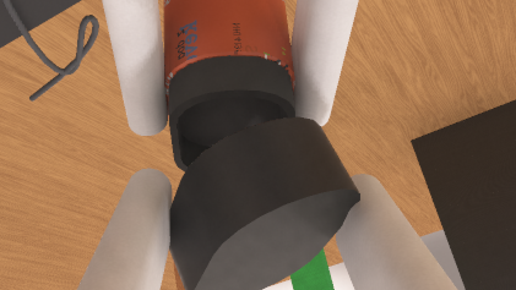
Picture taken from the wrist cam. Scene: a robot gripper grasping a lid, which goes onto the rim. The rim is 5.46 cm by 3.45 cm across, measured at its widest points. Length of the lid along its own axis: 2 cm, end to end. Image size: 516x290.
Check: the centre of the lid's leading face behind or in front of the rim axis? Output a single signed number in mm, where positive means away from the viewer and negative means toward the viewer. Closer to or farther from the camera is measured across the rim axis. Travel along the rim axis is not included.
-8.7
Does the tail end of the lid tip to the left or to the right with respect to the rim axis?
right
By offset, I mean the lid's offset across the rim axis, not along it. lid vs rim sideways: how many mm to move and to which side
1.2 mm, left
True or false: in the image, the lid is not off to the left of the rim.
True
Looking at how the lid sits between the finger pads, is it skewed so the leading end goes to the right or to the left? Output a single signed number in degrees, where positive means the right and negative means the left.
-24
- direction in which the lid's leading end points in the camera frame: [-0.40, -0.79, 0.46]
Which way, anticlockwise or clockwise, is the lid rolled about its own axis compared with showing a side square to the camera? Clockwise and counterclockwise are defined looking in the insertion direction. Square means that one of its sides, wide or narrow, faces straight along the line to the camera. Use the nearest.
clockwise
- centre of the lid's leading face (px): (239, 185)
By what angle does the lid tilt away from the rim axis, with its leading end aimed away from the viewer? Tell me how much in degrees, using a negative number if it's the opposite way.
2
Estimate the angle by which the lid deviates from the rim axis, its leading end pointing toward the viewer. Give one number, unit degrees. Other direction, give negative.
-2
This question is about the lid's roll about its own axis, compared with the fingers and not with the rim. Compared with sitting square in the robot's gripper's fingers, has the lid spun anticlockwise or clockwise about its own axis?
clockwise
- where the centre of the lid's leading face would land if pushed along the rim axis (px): (235, 125)
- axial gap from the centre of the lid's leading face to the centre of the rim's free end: 18.0 mm
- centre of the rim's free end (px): (231, 140)
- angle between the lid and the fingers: 49°
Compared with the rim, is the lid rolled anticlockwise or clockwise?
clockwise
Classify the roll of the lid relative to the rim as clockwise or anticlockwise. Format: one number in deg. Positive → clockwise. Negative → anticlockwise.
15
